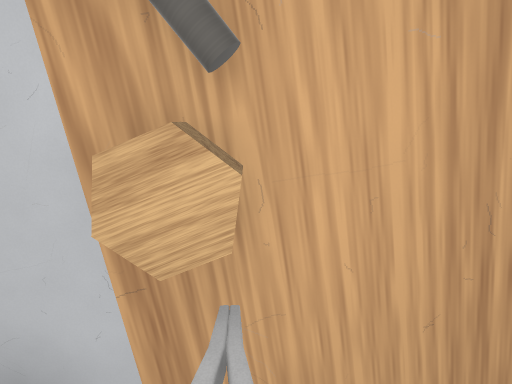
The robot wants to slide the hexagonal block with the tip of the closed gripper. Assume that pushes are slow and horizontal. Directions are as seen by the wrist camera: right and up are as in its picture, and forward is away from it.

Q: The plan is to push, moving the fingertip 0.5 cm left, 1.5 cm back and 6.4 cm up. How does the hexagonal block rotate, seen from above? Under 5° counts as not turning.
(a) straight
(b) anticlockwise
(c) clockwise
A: b
